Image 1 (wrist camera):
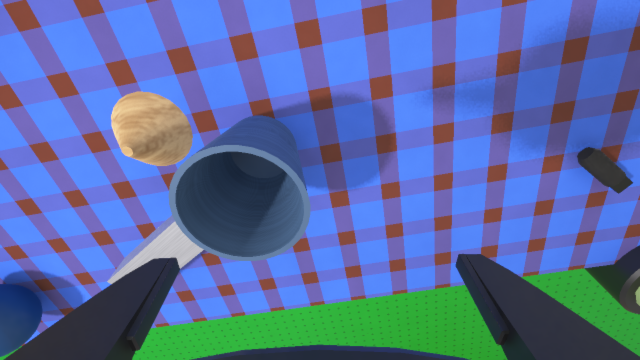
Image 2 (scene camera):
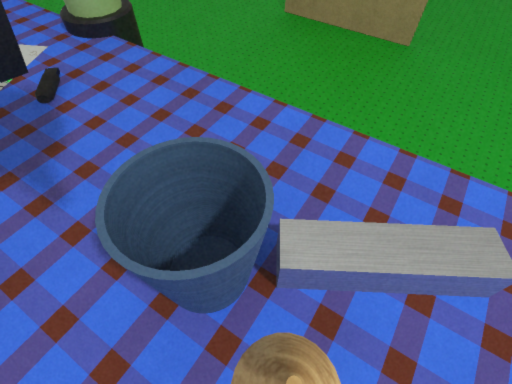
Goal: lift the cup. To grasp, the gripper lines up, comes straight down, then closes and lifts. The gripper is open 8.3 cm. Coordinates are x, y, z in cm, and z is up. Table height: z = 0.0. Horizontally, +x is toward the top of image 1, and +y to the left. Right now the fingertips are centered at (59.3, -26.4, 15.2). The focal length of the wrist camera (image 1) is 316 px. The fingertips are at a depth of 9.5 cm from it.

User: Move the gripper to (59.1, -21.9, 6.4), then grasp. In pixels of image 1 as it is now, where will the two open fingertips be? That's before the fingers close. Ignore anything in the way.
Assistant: (158, 147) and (311, 145)

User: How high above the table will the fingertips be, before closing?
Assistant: 6.4 cm

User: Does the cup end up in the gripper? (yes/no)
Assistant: no
